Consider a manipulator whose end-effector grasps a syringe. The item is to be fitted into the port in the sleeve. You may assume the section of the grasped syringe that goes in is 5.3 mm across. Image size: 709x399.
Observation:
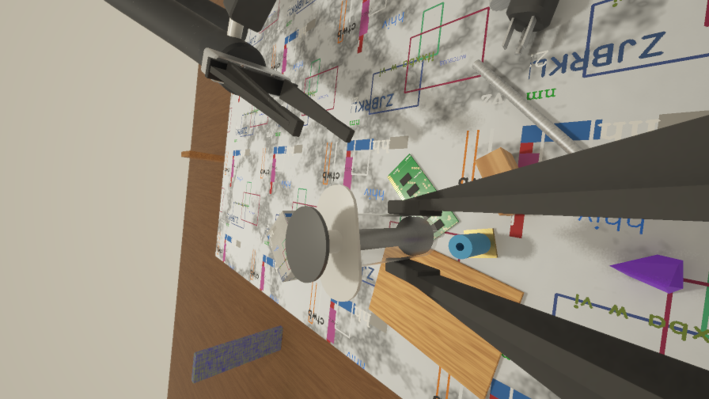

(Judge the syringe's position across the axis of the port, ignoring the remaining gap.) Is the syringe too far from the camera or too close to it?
Too close to the camera, by 3.3 mm.
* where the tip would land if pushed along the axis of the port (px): (461, 232)
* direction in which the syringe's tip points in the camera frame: [0.74, 0.06, 0.68]
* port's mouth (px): (459, 246)
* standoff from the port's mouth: 29.4 mm
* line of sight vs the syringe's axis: 30°

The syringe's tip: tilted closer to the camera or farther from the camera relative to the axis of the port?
closer

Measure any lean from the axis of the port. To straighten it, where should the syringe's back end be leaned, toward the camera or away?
It should be leaned toward the camera.
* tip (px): (441, 233)

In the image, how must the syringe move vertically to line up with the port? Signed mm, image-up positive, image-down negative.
-9.9 mm

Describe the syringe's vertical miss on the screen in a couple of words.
Too far up
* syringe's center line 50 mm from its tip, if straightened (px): (393, 237)
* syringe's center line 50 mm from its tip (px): (389, 237)
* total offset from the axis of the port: 10.5 mm
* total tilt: 3°
